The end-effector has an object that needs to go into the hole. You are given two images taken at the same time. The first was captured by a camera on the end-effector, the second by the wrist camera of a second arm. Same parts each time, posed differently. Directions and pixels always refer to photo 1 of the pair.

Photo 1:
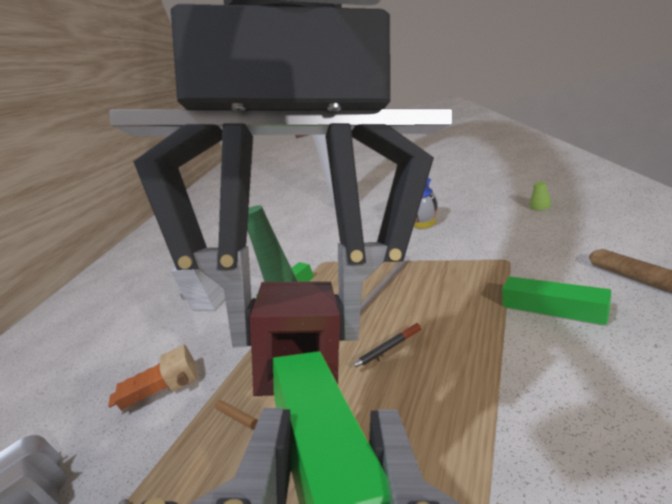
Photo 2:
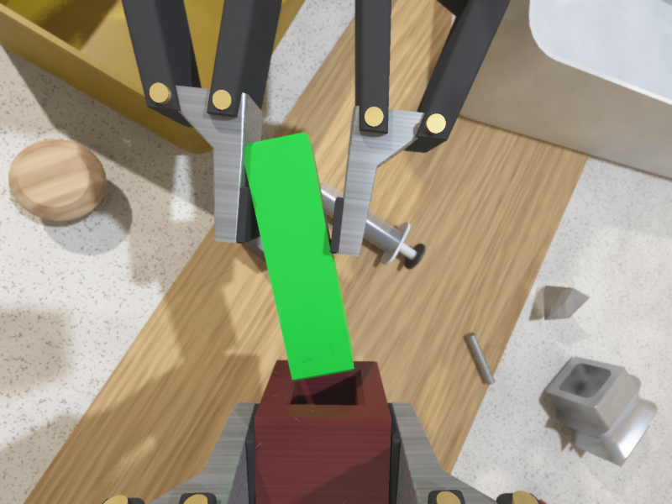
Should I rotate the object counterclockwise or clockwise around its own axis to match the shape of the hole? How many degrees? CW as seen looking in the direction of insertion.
0°

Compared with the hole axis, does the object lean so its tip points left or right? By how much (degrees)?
12° left

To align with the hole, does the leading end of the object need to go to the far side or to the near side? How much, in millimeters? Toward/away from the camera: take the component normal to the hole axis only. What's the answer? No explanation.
5.2 mm to the near side

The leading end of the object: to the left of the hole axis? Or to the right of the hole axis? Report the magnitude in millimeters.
0.5 mm right

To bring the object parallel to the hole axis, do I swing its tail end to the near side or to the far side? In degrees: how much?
1° to the far side
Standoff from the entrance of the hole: 4.1 mm

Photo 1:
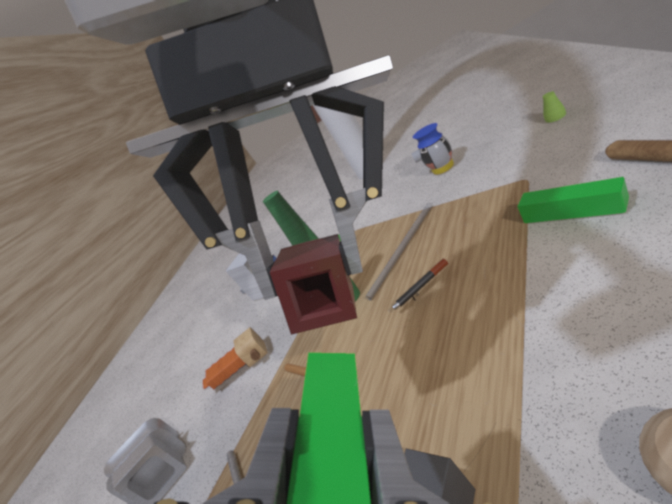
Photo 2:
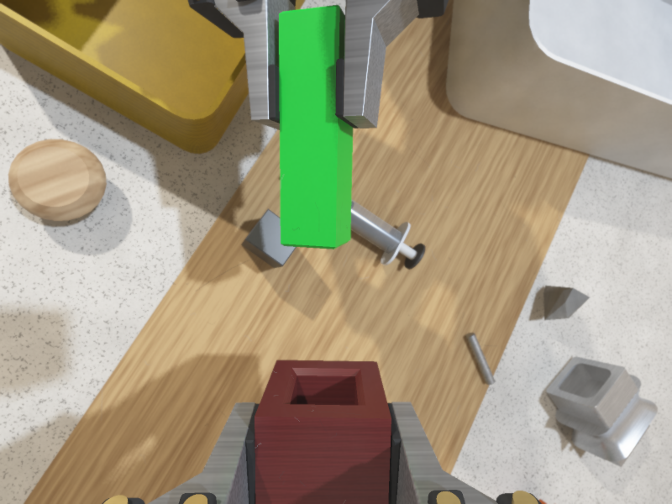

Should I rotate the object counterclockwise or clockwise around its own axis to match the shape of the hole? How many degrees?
16° counterclockwise

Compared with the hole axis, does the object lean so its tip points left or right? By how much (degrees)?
1° right

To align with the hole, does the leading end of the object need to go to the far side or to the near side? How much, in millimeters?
14.7 mm to the near side

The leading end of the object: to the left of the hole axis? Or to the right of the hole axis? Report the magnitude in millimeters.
8.6 mm right

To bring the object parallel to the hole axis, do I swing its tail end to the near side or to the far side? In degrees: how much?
2° to the far side
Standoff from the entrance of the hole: 39.2 mm

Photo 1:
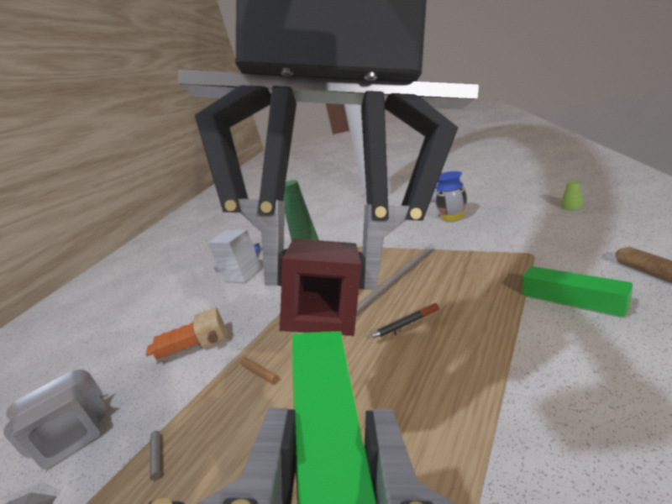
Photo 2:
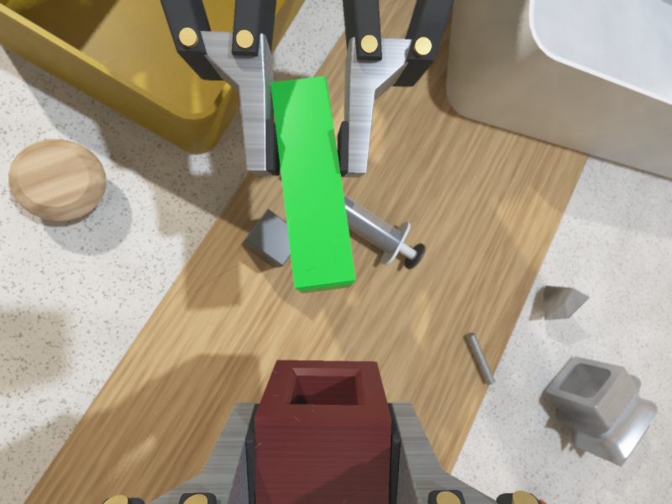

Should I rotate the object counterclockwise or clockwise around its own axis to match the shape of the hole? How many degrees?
2° clockwise

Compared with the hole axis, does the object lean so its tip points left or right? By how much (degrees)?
9° left

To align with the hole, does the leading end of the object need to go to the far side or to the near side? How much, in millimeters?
9.8 mm to the near side

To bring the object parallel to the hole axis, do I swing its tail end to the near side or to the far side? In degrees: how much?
16° to the near side
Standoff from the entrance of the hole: 26.2 mm

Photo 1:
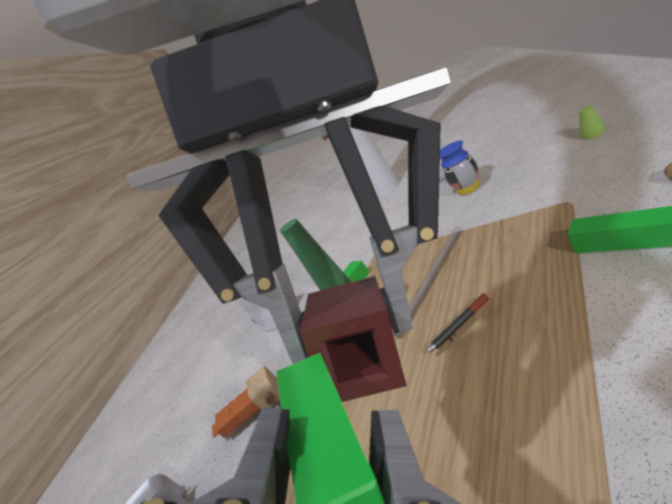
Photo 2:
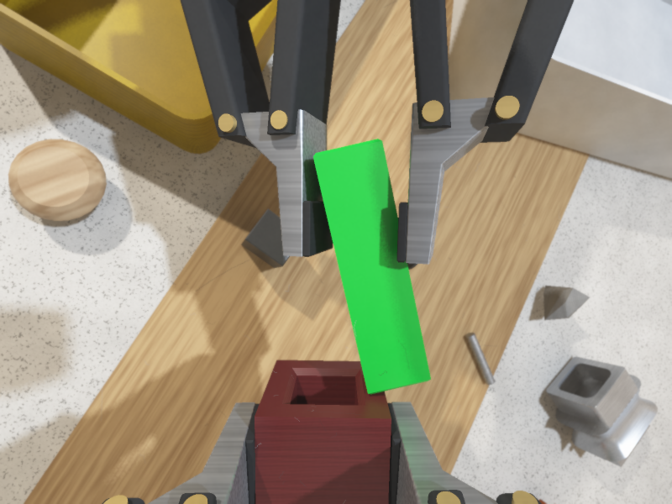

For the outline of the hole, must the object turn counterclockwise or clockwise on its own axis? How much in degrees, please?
2° clockwise

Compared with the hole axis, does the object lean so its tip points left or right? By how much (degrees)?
13° left

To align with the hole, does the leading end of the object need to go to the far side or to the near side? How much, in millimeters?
8.0 mm to the near side

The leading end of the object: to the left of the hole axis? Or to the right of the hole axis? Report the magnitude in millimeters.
18.7 mm left

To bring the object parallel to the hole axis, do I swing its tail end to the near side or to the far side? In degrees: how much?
5° to the far side
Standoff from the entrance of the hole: 2.5 mm
